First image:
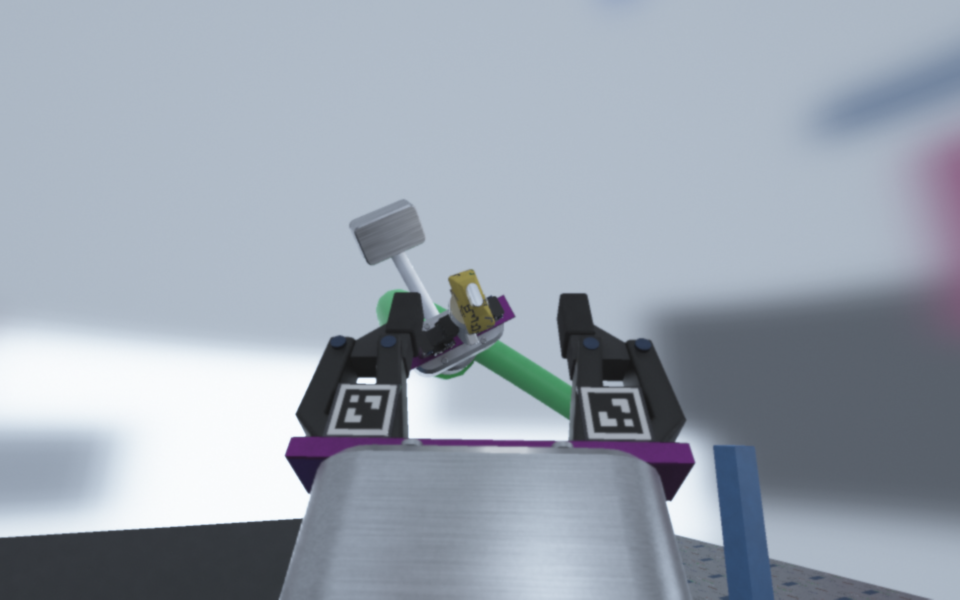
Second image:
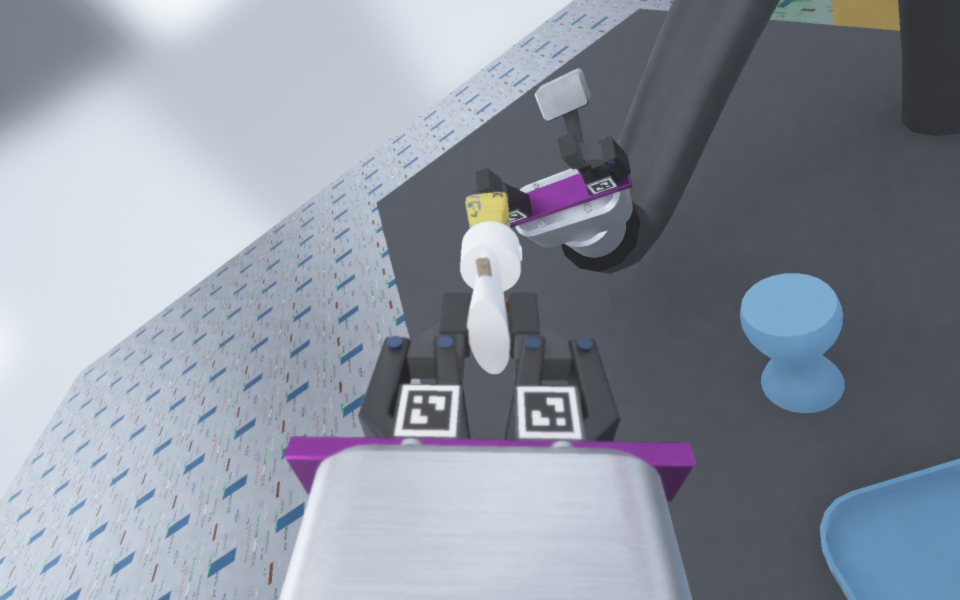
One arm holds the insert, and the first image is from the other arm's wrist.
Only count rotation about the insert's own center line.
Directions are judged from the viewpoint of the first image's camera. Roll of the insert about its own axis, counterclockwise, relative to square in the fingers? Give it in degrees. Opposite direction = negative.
-7
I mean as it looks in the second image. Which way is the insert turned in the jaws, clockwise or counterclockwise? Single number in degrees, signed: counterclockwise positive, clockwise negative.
7
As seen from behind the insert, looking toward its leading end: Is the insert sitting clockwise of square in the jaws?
no
